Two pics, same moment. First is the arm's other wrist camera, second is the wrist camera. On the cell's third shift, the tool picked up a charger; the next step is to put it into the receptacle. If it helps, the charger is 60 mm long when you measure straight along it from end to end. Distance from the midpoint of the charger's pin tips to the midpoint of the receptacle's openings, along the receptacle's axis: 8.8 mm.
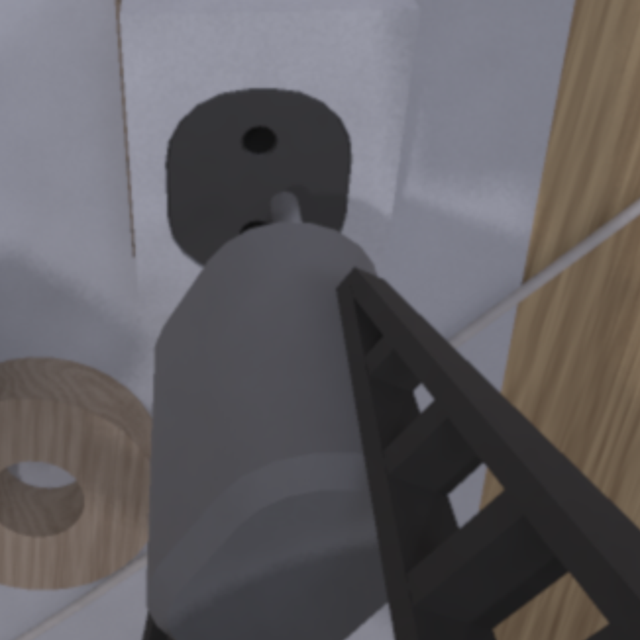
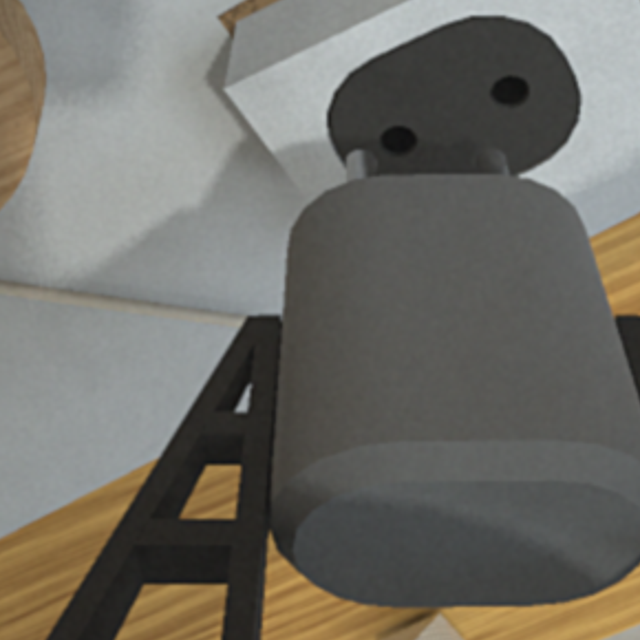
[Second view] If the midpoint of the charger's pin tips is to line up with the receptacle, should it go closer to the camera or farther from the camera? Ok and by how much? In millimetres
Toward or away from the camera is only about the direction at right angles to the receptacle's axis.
closer, 0.5 mm
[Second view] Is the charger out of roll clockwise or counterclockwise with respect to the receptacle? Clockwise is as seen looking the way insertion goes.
clockwise
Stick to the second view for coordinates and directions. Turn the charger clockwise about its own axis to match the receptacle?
no
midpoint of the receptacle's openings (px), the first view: (257, 189)
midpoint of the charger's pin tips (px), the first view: (253, 243)
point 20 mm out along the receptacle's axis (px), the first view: (267, 264)
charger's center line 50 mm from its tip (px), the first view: (284, 504)
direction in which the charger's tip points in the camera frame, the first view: [0.00, -0.55, 0.84]
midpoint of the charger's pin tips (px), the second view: (425, 158)
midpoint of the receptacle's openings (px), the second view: (453, 117)
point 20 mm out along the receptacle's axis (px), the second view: (466, 202)
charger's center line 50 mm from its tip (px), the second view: (460, 454)
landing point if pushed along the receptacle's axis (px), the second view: (421, 124)
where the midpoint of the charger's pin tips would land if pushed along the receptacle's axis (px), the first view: (250, 212)
